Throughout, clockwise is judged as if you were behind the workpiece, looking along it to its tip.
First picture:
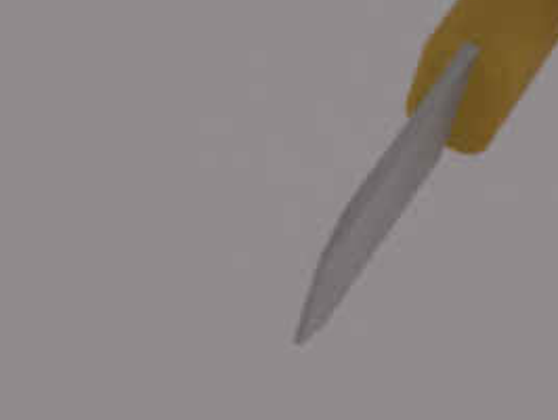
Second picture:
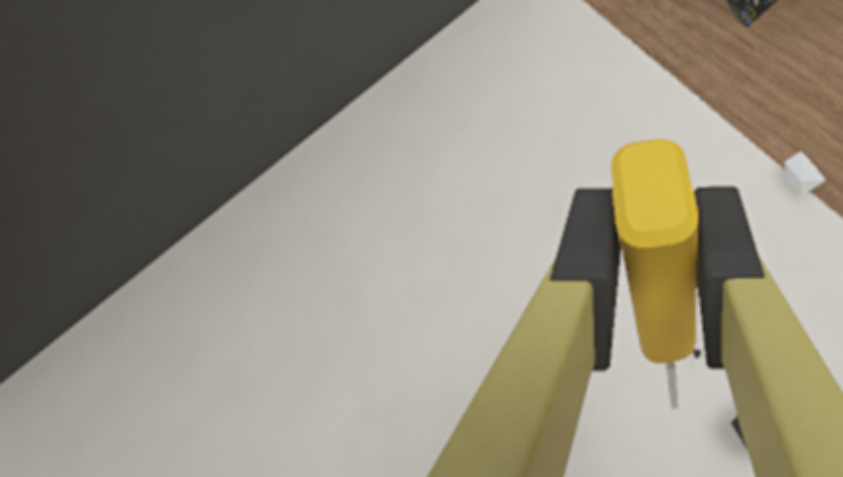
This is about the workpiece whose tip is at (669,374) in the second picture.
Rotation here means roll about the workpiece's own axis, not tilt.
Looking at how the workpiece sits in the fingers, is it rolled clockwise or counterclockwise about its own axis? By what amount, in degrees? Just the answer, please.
Counterclockwise, 7.6 degrees
